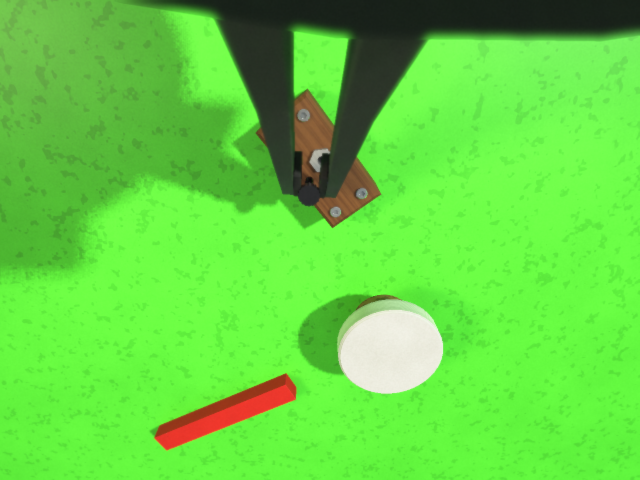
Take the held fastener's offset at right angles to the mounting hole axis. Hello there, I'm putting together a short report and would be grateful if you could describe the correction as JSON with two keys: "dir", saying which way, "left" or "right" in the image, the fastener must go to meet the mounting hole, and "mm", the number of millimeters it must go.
{"dir": "right", "mm": 4.5}
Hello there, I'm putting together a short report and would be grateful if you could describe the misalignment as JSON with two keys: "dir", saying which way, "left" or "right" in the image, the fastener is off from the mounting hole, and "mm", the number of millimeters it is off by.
{"dir": "left", "mm": 4.5}
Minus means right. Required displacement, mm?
-4.5 mm
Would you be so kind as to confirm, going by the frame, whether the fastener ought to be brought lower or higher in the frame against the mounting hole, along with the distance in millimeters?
Higher, 6.8 mm
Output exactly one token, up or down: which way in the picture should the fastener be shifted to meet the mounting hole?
up
